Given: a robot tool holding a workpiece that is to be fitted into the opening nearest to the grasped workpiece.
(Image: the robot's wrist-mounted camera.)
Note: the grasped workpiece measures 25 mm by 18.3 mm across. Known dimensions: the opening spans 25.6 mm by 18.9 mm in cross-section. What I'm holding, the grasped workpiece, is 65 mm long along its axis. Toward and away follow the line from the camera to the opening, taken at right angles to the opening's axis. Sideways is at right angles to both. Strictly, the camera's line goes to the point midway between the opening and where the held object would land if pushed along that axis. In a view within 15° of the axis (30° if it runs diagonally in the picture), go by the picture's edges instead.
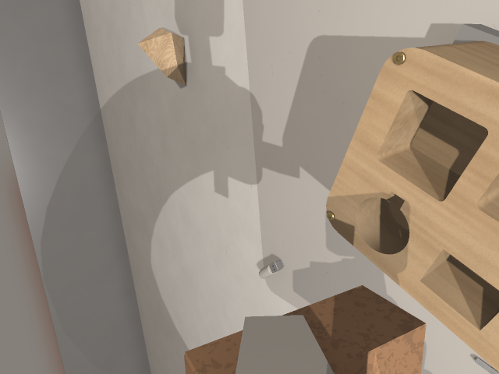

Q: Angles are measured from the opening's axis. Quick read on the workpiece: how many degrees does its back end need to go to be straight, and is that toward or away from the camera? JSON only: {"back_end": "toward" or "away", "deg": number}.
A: {"back_end": "toward", "deg": 2}
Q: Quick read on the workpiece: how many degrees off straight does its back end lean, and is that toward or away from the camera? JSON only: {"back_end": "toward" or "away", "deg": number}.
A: {"back_end": "away", "deg": 2}
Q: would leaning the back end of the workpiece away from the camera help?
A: no
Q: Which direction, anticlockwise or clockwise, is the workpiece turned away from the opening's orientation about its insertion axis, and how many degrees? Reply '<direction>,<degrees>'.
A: anticlockwise,26
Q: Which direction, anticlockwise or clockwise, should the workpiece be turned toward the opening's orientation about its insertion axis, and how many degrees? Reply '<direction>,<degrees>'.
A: clockwise,26
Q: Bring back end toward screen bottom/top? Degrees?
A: Toward screen bottom, 11°
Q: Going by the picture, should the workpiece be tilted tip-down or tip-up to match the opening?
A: tip-up
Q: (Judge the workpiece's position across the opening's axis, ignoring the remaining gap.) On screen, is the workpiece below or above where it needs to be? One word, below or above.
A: above
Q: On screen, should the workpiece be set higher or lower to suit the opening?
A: lower
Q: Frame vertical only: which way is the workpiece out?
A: Toward the top
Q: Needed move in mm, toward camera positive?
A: 2 mm
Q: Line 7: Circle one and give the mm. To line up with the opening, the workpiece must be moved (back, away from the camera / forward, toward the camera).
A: Forward, toward the camera, 2 mm
